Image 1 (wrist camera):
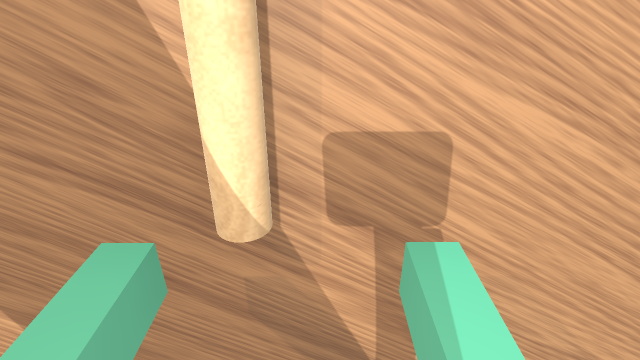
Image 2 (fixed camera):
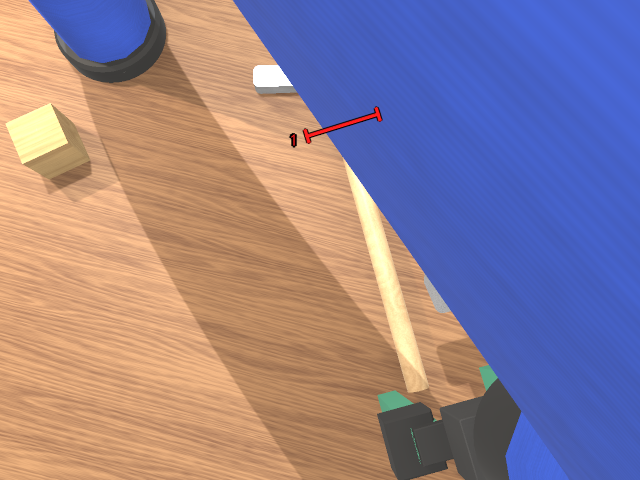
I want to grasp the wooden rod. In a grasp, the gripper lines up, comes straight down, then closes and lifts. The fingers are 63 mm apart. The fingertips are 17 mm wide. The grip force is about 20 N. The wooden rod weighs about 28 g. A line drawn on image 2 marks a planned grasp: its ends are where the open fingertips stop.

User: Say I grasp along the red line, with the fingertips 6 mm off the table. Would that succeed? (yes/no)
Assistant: yes
